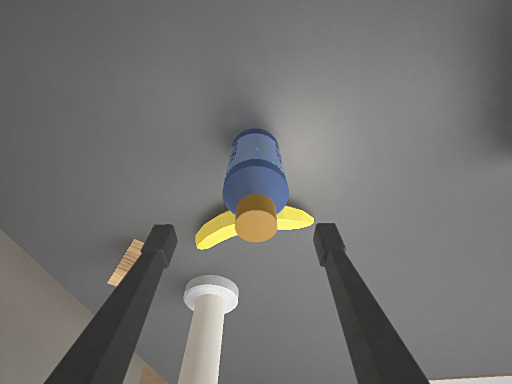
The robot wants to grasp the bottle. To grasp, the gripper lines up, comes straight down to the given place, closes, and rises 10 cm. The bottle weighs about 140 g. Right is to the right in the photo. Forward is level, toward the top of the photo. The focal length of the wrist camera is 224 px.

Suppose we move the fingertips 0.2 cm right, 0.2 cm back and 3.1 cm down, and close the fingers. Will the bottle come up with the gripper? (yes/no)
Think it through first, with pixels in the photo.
Open fingertips: [193, 202] and [306, 201]
Their height above the table: 10.1 cm
Way in: clear.
The fingers overlap it by 1.5 cm from their tips.
Width at the pads: 2.7 cm
Once gripped, the pads press on it about 15° from head-on.
Weight: about 140 g
Center of mass: [255, 174], 1.0 cm horizontally from the middle of where it's gripped
The pads can hold that.
Answer: yes

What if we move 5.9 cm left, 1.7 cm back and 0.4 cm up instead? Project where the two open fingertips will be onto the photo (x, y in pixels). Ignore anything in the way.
[78, 259] and [210, 258]

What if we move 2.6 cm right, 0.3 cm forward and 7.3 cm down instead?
[233, 166] and [326, 166]

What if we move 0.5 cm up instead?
[173, 239] and [315, 238]

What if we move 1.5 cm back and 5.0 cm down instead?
[198, 200] and [297, 199]

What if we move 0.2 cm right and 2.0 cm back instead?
[185, 257] and [311, 256]

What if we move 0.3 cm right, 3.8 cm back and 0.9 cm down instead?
[194, 264] and [307, 263]

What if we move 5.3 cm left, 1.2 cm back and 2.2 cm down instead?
[109, 223] and [225, 222]
